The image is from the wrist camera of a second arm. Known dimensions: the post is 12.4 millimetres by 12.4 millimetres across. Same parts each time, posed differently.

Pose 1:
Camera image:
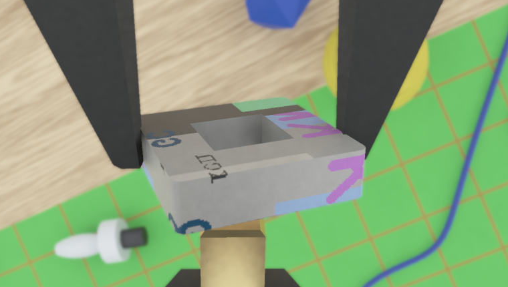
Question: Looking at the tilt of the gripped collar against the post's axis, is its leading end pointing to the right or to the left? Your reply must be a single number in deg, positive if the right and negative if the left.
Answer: 2
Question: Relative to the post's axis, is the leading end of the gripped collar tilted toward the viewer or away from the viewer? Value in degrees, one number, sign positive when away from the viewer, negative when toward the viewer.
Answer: 1
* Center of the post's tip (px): [232, 216]
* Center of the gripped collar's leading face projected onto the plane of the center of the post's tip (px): [240, 224]
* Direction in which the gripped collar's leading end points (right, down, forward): [0.01, 0.92, 0.39]

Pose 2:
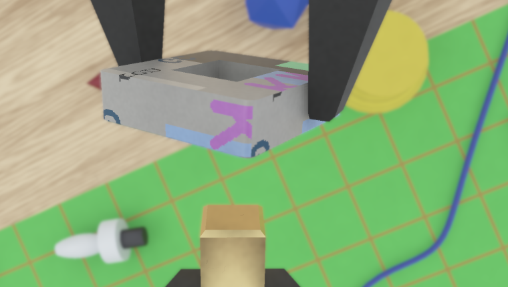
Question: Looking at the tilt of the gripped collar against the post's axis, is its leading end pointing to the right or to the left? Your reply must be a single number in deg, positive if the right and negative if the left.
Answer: -1
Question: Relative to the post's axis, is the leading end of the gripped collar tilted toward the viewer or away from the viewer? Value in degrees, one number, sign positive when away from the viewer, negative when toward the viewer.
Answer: -2
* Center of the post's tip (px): [232, 216]
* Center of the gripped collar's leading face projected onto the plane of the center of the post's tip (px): [226, 211]
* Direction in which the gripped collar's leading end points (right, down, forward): [-0.03, 0.94, 0.35]

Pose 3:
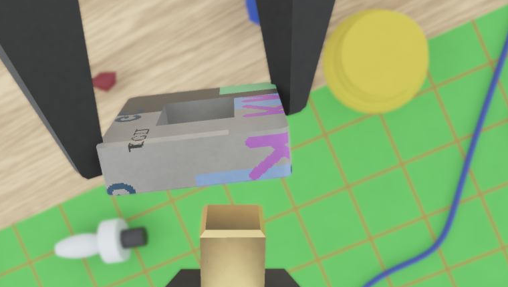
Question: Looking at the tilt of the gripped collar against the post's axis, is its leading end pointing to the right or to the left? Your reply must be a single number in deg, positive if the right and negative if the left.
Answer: 7
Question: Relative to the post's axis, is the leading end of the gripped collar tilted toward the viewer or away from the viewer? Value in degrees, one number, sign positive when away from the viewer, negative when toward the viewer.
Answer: 0
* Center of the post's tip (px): [232, 216]
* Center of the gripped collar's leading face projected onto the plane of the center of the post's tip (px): [204, 202]
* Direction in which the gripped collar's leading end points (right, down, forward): [0.11, 0.92, 0.37]

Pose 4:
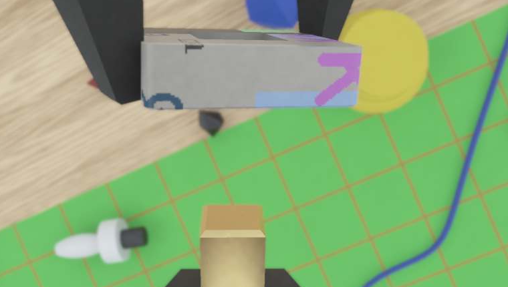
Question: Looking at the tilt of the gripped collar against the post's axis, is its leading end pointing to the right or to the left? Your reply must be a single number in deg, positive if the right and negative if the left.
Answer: -2
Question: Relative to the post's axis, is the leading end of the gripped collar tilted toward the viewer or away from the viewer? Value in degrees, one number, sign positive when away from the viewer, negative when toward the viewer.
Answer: -5
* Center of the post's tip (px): [232, 216]
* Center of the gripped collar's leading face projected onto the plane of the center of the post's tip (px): [232, 223]
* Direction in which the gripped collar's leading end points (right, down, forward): [-0.04, 0.95, 0.30]

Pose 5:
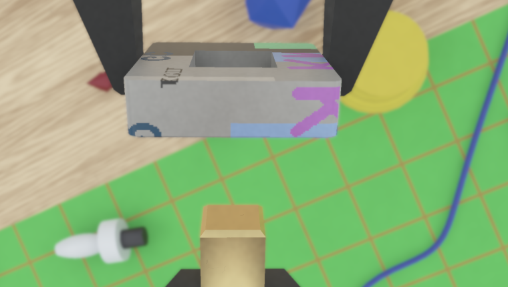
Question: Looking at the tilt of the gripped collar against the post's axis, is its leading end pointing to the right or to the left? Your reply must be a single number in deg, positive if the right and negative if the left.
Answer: 0
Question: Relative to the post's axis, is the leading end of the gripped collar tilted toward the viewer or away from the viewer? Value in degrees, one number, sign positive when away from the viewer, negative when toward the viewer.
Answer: 0
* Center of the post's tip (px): [232, 216]
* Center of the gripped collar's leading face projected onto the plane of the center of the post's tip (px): [232, 216]
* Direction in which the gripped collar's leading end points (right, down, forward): [-0.01, 0.93, 0.38]

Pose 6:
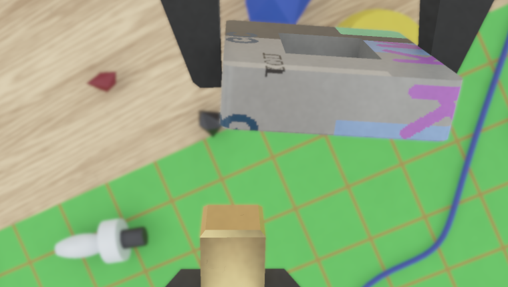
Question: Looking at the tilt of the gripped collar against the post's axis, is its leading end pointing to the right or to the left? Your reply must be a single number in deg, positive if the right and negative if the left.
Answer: -4
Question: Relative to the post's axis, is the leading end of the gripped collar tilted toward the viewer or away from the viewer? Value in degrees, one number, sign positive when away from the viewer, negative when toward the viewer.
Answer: 3
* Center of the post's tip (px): [232, 216]
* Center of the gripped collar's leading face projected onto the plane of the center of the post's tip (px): [310, 235]
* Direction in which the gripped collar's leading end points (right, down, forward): [-0.07, 0.90, 0.42]
